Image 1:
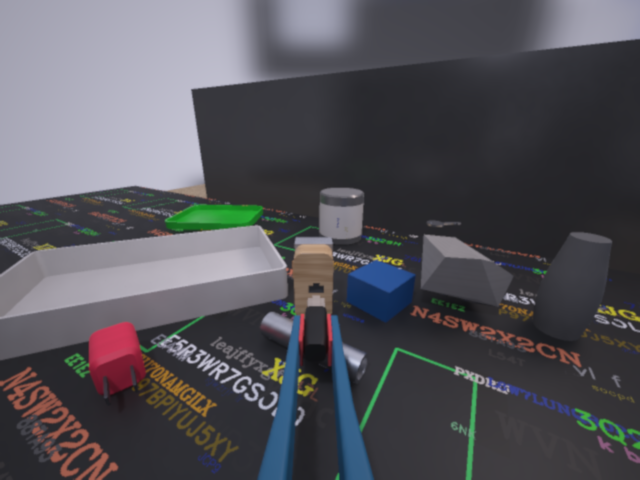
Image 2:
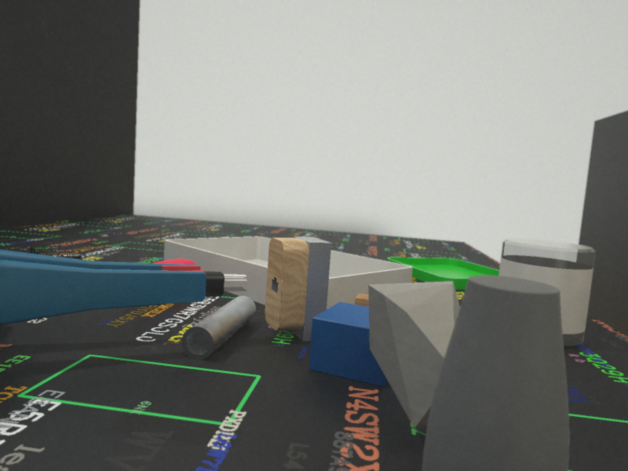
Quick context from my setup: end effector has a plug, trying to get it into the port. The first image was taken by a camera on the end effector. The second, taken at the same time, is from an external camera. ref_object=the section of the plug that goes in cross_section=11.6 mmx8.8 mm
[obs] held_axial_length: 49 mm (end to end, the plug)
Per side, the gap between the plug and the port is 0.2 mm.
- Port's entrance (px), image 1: [316, 289]
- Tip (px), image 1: [316, 301]
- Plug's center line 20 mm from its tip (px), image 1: [315, 319]
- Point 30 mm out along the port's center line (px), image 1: [316, 312]
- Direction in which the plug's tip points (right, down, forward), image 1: [0.00, -0.35, 0.94]
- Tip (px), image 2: [245, 283]
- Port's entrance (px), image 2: [274, 285]
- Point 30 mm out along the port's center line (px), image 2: [229, 287]
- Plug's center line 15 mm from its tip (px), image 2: [221, 283]
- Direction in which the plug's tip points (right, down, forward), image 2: [0.92, 0.04, 0.40]
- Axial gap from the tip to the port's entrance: 19.7 mm
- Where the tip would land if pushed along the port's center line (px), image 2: [274, 283]
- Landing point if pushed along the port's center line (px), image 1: [316, 287]

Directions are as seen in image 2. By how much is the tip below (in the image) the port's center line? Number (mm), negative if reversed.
-1.7
